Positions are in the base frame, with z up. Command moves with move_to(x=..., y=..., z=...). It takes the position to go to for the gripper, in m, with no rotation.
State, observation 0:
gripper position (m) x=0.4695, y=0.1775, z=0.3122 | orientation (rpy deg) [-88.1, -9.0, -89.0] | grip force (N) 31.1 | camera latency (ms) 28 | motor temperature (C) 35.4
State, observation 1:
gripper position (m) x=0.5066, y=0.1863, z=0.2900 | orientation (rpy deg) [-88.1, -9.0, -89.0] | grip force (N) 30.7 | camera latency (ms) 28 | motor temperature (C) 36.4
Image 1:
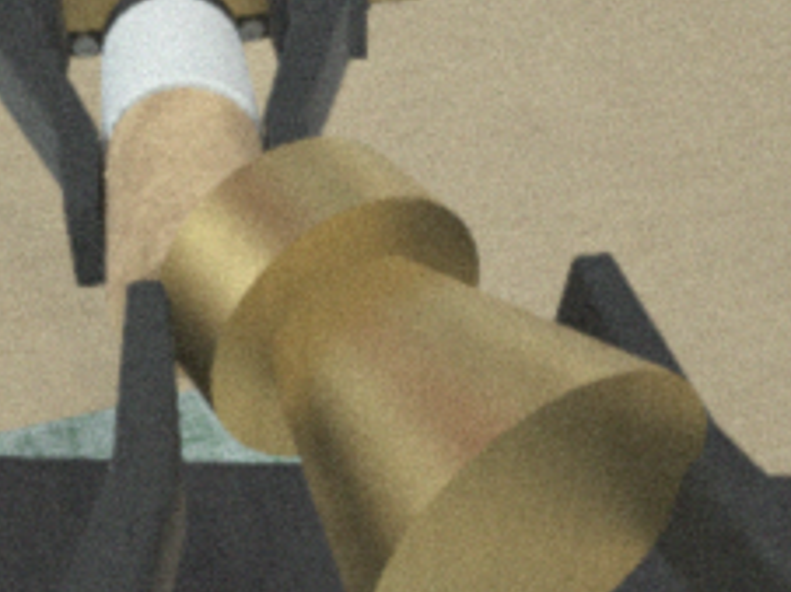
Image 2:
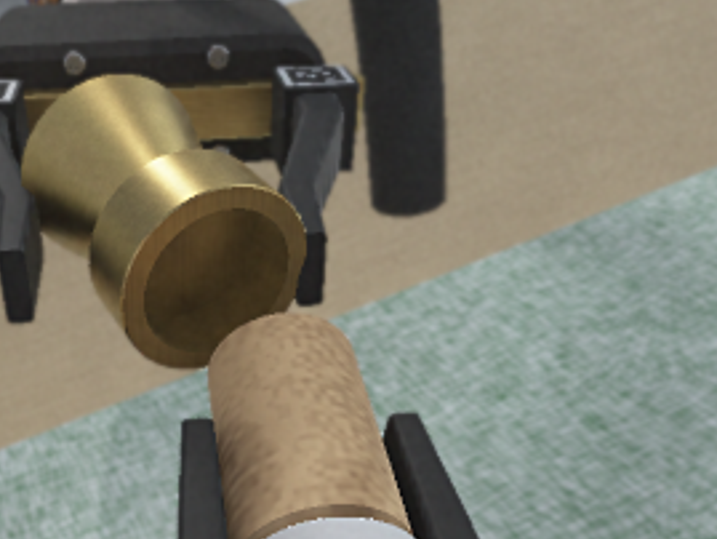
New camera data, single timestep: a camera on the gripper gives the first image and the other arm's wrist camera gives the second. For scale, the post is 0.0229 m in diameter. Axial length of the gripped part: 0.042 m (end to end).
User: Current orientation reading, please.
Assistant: [-88.1, -9.0, -89.0]
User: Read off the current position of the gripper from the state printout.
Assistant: x=0.5066, y=0.1863, z=0.2900
